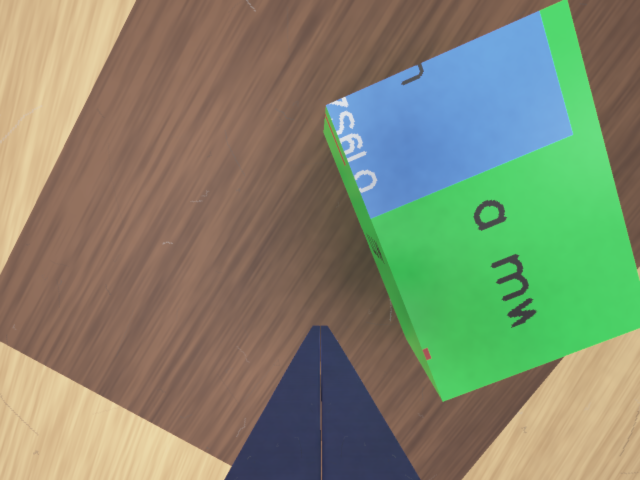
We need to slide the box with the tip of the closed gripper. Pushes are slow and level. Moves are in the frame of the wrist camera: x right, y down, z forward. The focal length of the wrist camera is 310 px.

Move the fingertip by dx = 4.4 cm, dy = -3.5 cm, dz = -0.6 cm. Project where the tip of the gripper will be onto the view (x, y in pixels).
(457, 236)

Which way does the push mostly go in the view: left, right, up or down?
right

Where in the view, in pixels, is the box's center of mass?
(464, 215)

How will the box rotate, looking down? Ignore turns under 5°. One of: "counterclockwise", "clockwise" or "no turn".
no turn

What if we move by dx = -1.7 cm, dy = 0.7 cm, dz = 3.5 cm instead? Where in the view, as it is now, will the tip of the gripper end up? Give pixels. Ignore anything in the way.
(283, 329)

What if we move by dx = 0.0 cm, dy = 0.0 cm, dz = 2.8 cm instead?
(320, 317)

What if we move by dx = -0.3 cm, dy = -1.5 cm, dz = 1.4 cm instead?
(313, 287)
